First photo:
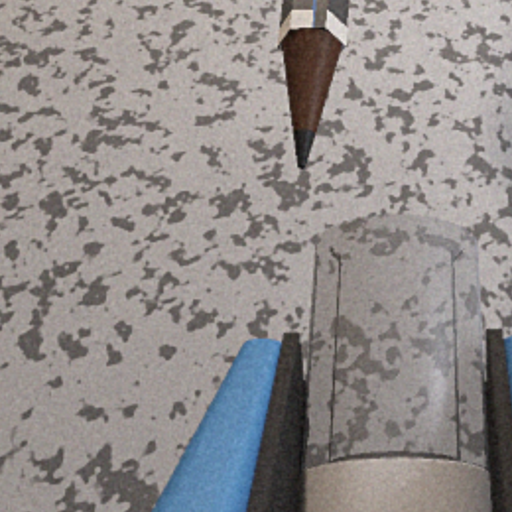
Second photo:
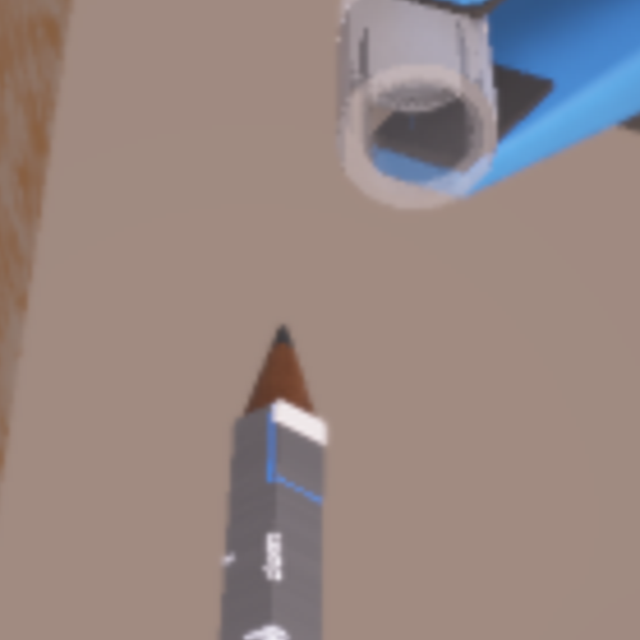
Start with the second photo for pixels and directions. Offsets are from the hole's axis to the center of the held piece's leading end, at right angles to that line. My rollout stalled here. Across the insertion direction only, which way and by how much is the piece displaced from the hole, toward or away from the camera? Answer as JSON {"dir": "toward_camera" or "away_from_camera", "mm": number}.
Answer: {"dir": "away_from_camera", "mm": 13.4}
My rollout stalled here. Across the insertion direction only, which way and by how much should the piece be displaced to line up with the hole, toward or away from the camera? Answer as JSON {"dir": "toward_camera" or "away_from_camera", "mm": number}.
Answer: {"dir": "toward_camera", "mm": 13.4}
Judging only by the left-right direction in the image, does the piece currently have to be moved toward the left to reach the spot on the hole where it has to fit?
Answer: No
